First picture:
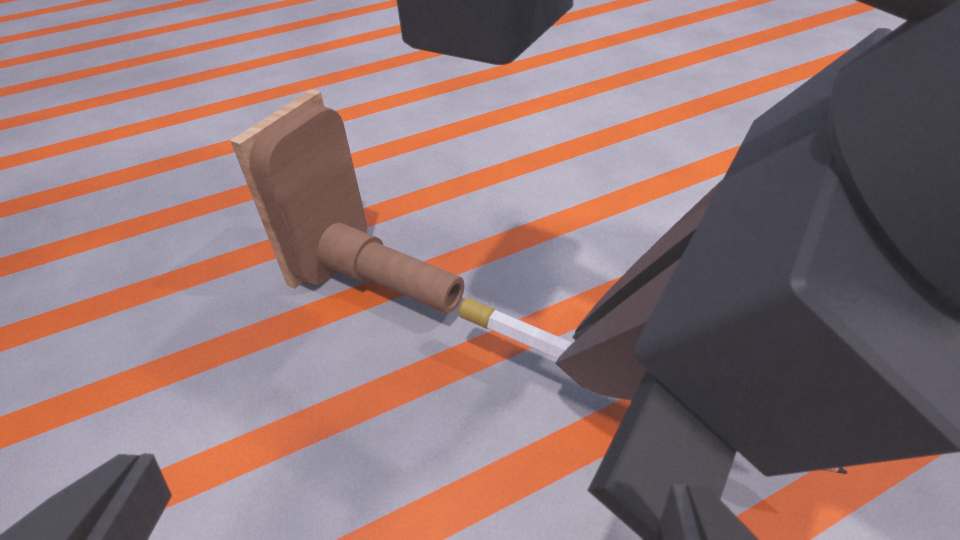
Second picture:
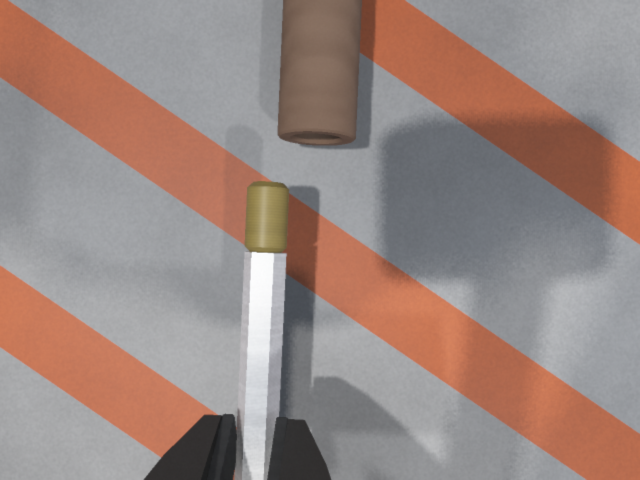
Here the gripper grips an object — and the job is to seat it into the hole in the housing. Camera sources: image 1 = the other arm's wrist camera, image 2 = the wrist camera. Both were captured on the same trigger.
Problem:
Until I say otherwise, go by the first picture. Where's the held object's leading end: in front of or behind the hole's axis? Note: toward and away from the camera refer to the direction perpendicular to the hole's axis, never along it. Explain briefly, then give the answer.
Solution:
The first picture: leading end at (462, 306), hole at (454, 295)
The second picture: leading end at (268, 183), hole at (316, 138)
Let g be the gap along the axis, d the offset away from the first picture's camera, and s the offset downward in the first picture
s ≈ 2.5 mm
In the first picture it looks 4.3 mm out along the axis: 0.91 g + 0.42 d = 4.3
In the second picture it looks -8.2 mm across the axis (right is positive): 0.61 d - 0.79 s = -8.2
Solving: g = 9.4 mm, d = -10.2 mm
Answer: In front
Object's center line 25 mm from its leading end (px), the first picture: (524, 333)
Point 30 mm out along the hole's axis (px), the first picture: (524, 325)
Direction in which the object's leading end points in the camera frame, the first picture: [-0.85, -0.34, 0.40]
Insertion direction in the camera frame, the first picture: [-0.85, -0.34, 0.40]
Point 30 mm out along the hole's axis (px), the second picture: (309, 295)
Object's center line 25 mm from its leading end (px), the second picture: (262, 322)
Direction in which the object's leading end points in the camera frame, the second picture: [0.05, -1.00, -0.01]
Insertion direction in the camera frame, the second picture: [0.04, -1.00, -0.01]
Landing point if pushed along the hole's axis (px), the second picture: (270, 129)
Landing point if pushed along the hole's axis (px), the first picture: (440, 297)
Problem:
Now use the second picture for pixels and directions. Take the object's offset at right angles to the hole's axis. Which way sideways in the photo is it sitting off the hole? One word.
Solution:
left
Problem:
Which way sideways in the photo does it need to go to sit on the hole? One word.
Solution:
right
